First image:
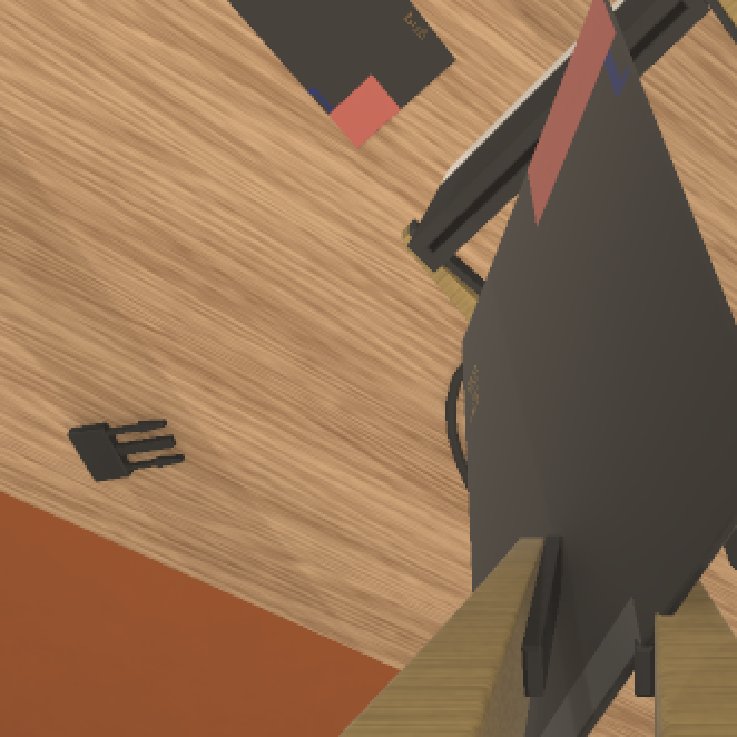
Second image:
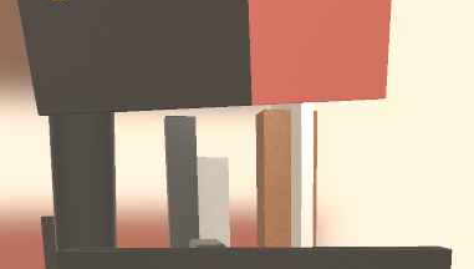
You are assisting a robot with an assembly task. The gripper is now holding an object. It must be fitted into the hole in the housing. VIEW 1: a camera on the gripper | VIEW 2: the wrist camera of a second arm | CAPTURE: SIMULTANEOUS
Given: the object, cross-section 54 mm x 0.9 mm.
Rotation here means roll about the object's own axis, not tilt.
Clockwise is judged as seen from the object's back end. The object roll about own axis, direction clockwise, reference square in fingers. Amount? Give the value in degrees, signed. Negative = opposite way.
25
